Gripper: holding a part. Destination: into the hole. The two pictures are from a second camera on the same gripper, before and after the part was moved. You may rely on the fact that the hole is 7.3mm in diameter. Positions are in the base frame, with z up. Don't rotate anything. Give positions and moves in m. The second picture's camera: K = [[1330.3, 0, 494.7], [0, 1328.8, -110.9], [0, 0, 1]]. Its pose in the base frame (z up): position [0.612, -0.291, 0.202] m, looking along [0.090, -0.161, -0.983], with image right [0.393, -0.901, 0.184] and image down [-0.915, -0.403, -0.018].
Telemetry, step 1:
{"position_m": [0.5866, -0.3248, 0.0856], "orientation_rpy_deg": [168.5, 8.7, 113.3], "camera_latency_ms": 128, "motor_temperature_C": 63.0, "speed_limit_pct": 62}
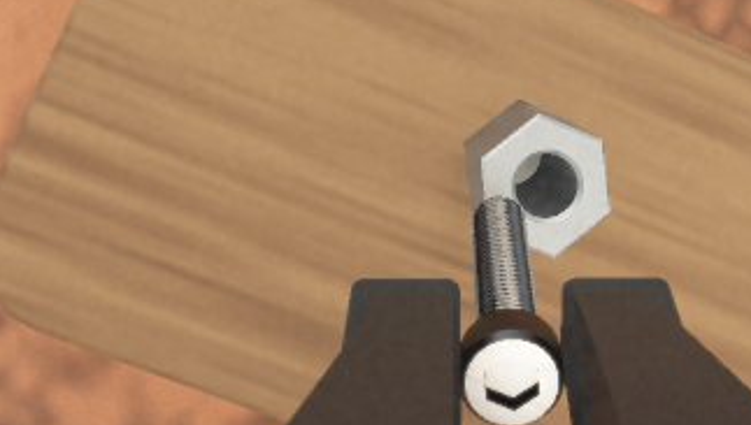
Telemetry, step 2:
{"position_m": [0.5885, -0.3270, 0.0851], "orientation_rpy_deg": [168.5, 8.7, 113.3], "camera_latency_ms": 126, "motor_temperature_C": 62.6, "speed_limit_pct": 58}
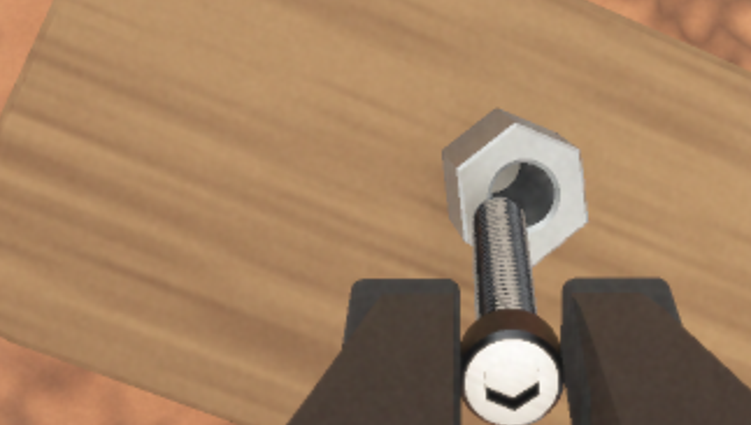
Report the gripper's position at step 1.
[0.5866, -0.3248, 0.0856]
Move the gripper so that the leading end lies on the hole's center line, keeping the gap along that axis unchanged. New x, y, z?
[0.5917, -0.3293, 0.0851]
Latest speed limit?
58%
